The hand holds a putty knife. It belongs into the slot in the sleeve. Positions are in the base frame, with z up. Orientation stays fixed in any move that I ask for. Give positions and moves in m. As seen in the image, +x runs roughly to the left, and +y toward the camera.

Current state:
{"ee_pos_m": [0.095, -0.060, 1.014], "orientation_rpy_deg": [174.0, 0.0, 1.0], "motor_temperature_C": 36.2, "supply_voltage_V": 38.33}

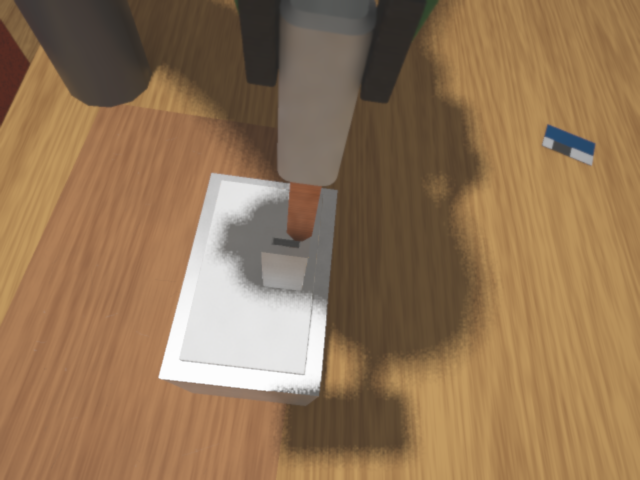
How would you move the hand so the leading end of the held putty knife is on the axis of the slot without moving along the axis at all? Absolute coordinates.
[0.100, -0.058, 1.014]
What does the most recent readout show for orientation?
[174.0, 0.0, 1.0]
